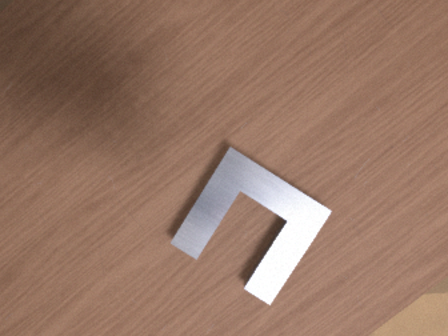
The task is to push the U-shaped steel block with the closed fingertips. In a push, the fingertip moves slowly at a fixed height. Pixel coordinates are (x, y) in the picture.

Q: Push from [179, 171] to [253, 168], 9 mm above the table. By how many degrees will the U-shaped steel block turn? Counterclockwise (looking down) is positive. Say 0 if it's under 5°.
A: -23
